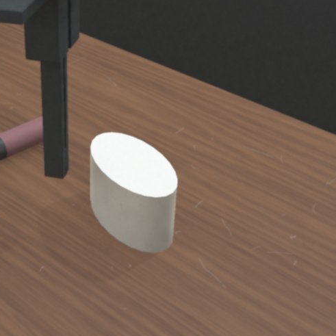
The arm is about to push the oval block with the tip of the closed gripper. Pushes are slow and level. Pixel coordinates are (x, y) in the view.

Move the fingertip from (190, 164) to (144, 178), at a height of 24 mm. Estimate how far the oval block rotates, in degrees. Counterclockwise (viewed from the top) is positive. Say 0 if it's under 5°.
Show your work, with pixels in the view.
In the view, it goes mostly left.
The center of mass is at (131, 189). Projected to the push's height, it's at (131, 182).
The push's line passes through the center of mass.
Pushing left, through the center of mass, slides it with almost no turn.
Answer: 0
